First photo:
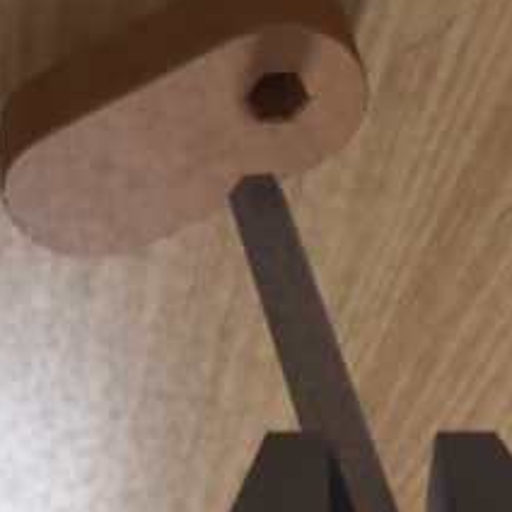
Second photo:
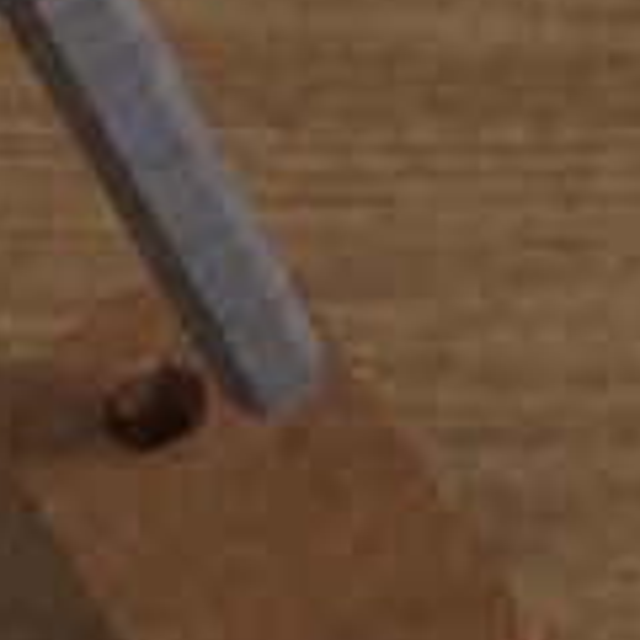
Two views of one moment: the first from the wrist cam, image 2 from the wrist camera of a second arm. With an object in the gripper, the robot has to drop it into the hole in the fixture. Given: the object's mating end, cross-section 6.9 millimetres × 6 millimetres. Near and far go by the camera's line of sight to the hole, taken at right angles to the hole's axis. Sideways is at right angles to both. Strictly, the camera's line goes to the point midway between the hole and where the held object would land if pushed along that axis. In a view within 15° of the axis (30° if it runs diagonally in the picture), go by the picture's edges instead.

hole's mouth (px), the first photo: [278, 98]
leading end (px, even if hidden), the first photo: [255, 191]
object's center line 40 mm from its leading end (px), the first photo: [345, 461]
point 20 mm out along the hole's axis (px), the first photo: [311, 227]
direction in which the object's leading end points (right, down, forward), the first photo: [-0.26, -0.79, 0.55]
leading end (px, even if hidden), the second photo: [280, 382]
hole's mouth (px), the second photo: [152, 404]
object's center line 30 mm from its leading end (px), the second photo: [94, 48]
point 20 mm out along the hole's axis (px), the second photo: [47, 212]
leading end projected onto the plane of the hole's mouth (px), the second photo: [299, 423]
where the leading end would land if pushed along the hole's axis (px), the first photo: [249, 164]
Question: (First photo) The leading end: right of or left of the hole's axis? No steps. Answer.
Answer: left
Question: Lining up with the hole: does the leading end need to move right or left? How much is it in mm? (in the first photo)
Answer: right, 5.2 mm
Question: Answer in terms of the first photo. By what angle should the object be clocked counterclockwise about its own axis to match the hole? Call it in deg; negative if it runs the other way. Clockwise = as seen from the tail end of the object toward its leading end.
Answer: +2
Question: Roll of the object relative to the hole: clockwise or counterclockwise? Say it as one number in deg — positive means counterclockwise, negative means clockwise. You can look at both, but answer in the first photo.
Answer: -2
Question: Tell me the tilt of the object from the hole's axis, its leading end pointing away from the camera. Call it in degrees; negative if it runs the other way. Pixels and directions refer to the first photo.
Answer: +3
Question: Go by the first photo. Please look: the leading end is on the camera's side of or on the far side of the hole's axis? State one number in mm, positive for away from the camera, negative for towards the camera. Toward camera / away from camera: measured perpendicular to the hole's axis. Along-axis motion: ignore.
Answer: +8.9
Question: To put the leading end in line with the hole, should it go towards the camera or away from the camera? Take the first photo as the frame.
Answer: towards
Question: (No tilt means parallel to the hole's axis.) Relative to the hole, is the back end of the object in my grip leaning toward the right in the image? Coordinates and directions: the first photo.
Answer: Yes
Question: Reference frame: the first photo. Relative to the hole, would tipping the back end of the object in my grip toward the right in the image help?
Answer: No
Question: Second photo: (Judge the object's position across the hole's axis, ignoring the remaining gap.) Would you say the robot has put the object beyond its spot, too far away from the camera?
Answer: No
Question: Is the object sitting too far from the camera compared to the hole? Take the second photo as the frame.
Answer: No
